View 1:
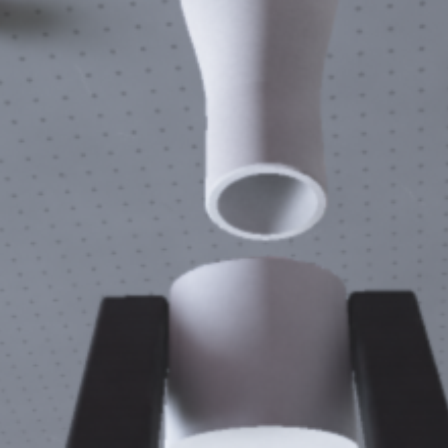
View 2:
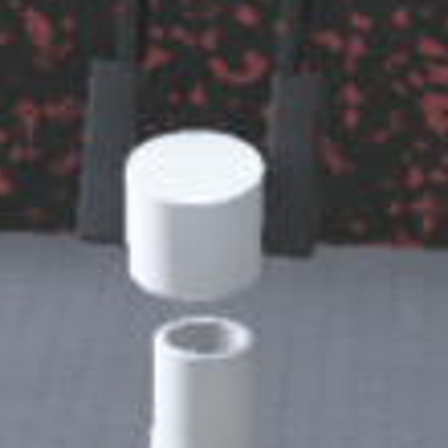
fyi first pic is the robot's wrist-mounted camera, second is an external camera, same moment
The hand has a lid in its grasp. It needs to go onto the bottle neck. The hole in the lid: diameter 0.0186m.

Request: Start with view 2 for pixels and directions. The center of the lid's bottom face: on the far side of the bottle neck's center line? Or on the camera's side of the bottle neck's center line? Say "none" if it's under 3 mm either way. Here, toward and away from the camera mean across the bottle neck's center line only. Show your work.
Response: View 2: leading end at [196, 264], bottle neck at [204, 337]
View 1: leading end at [257, 291], bottle neck at [267, 204]
Let g be the gap along the axis, d the offset away from view 2's camera, and s the offset to the right in view 2
s ≈ -1.6 mm
In view 2 it looks 12.4 mm out along the axis: 0.91 g + 0.41 d = 12.4
In view 1 it looks 10.9 mm out along the axis: 0.8 g - 0.59 d - 0.08 s = 10.9
Solving: g = 13.6 mm, d = 0.1 mm
Final answer: none
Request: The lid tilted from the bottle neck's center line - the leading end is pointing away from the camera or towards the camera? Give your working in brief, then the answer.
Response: If it were straight, the lid would be seen about 67° from end-on
It's seen about 56° from end-on
Its back end leans 67 - 56 = 11° towards the camera, so its leading end points away from the camera
Final answer: away
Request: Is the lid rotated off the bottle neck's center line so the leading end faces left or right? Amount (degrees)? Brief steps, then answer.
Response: Leading end at [196, 264]
10 mm back along its center line: [195, 215]
If it were straight, that would be at [197, 210]
The difference has a component of 1.6 px left
At about 5.89 px/mm, that's 1.6 / 5.89 = 0.3 mm
Its back end leans asin(0.3 / 10) = 2° that way, so its leading end points right
Final answer: right, 2 deg
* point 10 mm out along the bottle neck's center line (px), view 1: [269, 267]
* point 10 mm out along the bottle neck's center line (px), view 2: [205, 283]
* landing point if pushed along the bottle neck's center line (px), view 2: [195, 336]
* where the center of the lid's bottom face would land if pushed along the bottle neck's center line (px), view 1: [255, 205]
